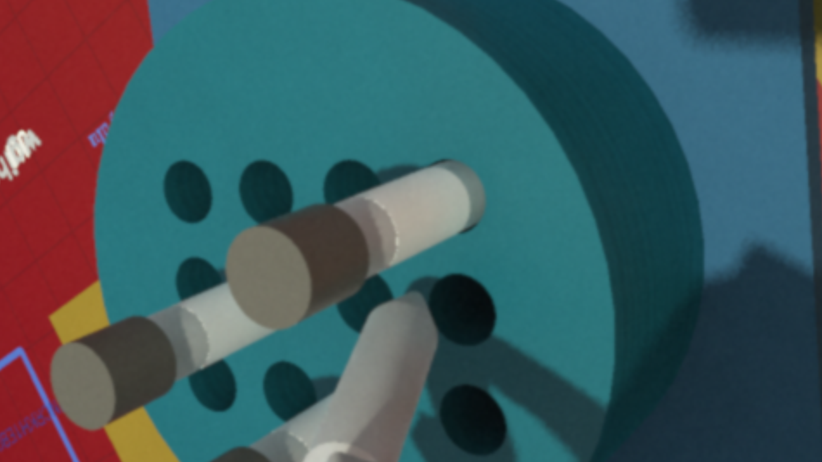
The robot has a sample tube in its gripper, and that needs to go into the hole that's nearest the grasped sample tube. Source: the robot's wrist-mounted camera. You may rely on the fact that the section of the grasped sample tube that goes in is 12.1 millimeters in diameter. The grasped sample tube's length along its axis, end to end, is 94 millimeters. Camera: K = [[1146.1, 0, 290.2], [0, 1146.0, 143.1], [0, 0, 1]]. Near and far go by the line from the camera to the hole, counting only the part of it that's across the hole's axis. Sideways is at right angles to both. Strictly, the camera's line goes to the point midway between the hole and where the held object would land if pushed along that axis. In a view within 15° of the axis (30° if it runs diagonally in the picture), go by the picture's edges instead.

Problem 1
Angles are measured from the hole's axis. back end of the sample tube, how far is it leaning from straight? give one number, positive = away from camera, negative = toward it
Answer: -6°
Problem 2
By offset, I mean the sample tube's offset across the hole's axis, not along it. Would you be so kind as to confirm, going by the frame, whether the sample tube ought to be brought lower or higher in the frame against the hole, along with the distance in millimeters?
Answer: Lower, 5.7 mm
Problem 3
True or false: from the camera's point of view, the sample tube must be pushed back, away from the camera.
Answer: False
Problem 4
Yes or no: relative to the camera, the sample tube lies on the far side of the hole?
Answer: Yes
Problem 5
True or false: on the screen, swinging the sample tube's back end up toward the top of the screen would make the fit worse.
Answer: False
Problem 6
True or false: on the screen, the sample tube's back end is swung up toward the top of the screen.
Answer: False
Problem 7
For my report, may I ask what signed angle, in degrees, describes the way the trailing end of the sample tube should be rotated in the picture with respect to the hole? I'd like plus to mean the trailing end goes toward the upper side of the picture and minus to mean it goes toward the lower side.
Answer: +21°
